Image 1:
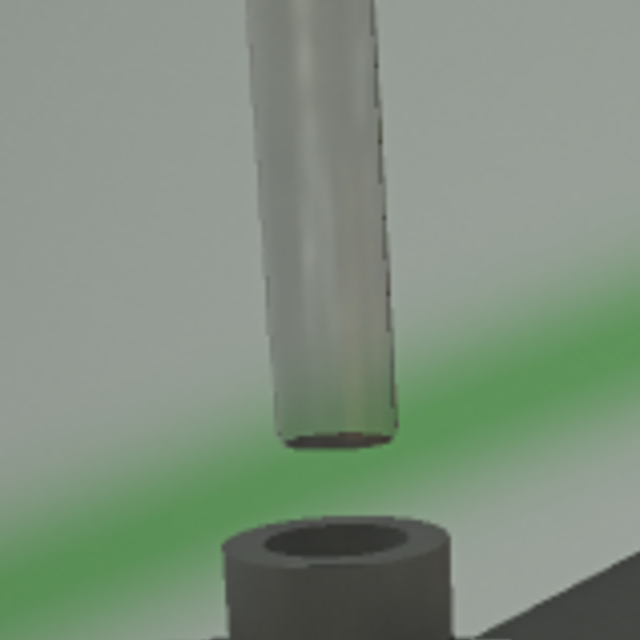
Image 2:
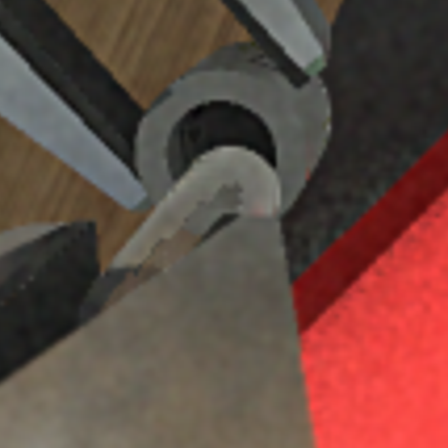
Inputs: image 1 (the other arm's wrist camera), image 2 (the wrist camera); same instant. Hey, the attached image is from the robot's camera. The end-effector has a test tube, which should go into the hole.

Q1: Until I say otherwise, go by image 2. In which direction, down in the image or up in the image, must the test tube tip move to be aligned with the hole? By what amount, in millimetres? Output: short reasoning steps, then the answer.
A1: Tip at (232, 192), hole at (221, 155)
Gap along the axis ≈ 9.3 mm
Pushed straight in, it lands at (244, 177)
Its miss has a component of 22.6 px down in the image
Scale that way ≈ 7.58 px/mm
Offset = 22.6 / 7.58 = 3.0 mm
So: up, 3.0 mm
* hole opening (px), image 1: (337, 540)
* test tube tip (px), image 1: (337, 441)
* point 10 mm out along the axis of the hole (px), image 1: (331, 442)
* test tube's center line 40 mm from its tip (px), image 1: (312, 32)
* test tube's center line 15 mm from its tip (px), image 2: (214, 220)
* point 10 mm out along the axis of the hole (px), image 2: (208, 170)
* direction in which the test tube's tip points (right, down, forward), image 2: [-0.01, -0.18, 0.98]
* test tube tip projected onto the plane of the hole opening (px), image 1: (342, 530)
